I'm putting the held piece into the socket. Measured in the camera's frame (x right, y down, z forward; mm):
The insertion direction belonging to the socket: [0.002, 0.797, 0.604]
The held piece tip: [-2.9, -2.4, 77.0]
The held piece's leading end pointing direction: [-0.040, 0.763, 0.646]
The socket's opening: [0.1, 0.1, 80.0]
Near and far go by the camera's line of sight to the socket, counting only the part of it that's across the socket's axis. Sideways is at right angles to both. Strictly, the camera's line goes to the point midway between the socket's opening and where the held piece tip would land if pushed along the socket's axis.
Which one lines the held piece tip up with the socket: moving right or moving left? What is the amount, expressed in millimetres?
right, 3 mm

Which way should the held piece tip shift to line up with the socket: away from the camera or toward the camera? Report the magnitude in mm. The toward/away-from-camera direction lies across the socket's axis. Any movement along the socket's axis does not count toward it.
away, 1 mm

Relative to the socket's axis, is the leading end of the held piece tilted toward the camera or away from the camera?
away

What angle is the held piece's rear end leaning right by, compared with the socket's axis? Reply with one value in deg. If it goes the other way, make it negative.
2.3
